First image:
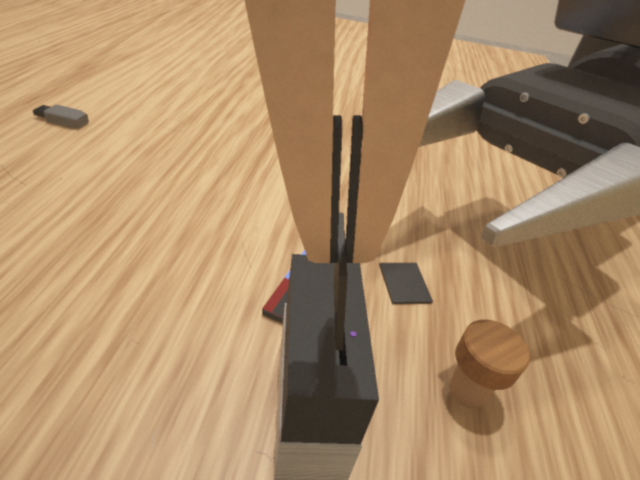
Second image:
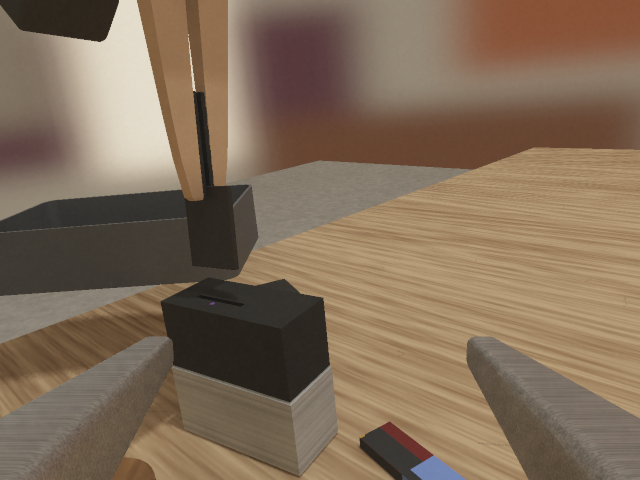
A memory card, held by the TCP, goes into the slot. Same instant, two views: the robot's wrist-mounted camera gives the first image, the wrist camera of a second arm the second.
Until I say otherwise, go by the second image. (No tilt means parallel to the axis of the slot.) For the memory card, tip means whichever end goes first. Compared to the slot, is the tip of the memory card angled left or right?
Left.
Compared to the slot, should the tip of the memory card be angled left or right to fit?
Right.
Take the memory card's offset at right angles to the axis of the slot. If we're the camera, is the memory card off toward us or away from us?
away from us
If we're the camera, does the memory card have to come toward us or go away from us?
toward us
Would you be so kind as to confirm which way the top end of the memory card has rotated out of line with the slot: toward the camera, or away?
Away
